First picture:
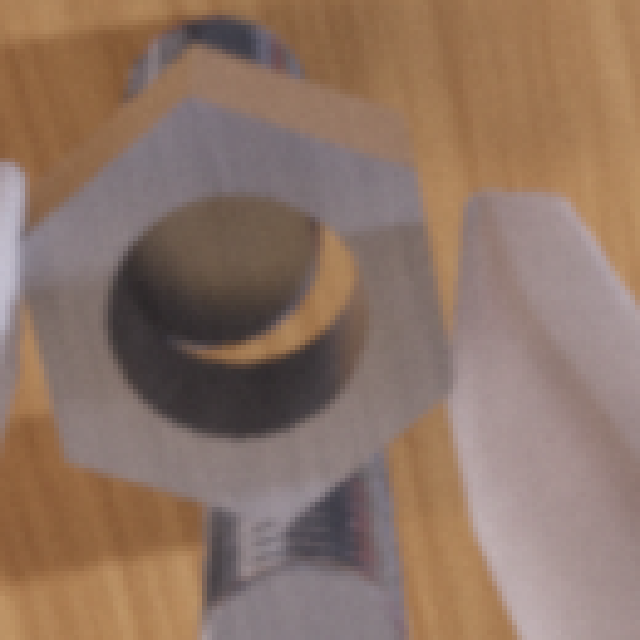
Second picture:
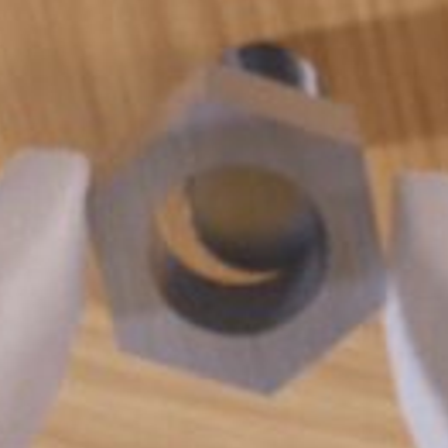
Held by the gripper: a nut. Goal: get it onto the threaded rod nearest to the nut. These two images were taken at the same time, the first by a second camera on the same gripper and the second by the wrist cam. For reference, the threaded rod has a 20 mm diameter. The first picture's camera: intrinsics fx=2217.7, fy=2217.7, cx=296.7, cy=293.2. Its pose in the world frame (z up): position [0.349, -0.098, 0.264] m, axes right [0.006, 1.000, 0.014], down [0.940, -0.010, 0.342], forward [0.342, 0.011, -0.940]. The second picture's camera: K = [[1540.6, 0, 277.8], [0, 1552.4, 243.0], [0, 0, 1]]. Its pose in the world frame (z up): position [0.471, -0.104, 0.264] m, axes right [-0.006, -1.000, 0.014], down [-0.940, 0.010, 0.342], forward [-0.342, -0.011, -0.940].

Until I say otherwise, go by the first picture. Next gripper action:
Move the nut 2.8 mm left. Then slide it straight on.
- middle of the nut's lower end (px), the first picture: (239, 249)
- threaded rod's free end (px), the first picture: (207, 247)
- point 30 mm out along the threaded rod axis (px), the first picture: (197, 379)
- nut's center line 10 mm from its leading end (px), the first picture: (238, 289)
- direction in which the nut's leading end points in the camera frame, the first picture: [-0.01, -0.34, 0.94]
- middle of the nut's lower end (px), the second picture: (239, 203)
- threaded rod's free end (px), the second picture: (261, 204)
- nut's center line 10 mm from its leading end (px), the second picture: (238, 231)
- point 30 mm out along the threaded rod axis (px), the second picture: (262, 295)
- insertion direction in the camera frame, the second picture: [-0.01, -0.34, 0.94]
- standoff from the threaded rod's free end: 0.2 mm
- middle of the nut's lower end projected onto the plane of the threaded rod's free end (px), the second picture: (239, 203)
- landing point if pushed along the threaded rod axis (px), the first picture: (239, 249)
